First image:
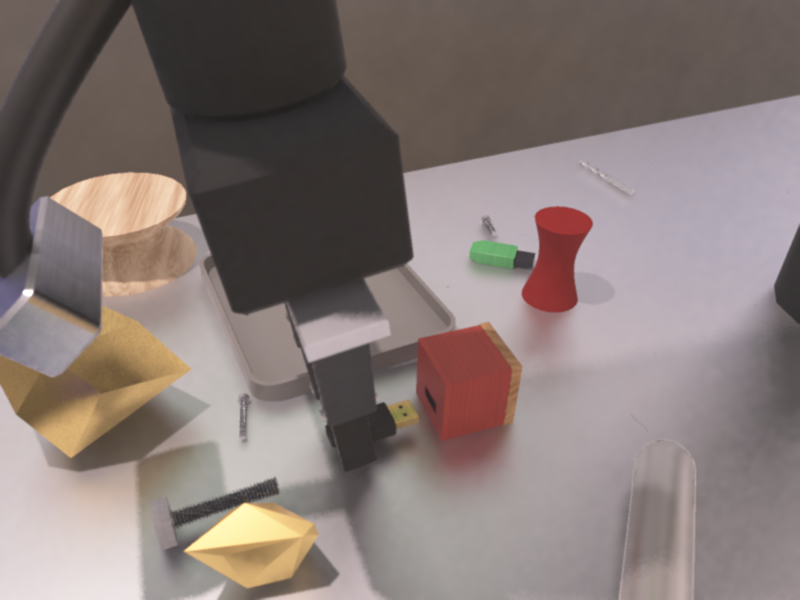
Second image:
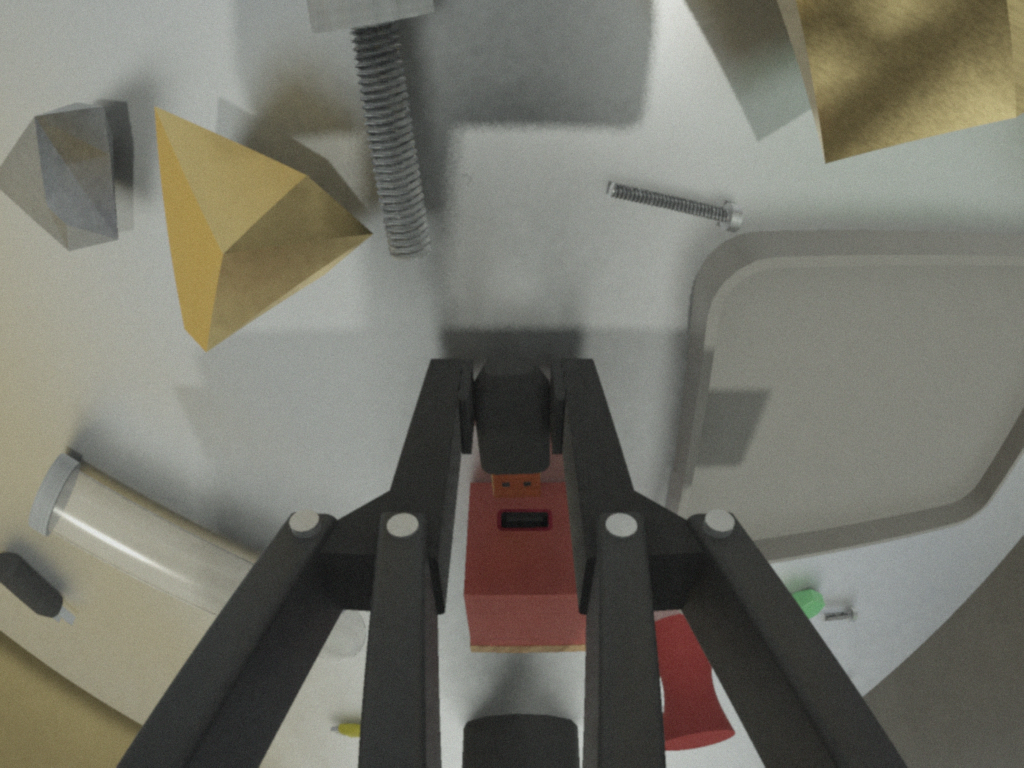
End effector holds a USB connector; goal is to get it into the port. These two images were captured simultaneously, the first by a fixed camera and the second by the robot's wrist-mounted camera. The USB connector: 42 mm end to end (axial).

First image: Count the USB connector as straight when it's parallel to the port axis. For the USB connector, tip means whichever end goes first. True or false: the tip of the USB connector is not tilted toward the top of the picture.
False

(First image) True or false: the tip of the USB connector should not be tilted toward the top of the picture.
True

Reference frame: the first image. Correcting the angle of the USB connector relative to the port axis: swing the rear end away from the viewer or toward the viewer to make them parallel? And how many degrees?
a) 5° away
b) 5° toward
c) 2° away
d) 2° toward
c

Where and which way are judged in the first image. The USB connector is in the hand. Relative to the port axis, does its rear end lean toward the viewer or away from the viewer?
toward
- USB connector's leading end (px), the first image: (414, 410)
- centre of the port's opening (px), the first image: (430, 399)
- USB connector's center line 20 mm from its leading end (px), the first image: (373, 422)
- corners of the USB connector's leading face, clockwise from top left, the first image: (409, 398), (419, 416), (419, 423), (408, 405)
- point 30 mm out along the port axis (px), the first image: (369, 414)
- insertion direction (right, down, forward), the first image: [0.94, -0.19, 0.29]
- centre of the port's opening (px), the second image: (524, 519)
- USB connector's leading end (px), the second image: (517, 491)
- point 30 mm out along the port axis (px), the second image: (526, 443)
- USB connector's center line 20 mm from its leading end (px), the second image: (514, 438)
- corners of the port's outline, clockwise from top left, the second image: (501, 512), (548, 512), (548, 527), (500, 527)
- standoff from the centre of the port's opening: 0.009 m
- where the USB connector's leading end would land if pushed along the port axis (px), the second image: (517, 511)
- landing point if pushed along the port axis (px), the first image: (431, 406)
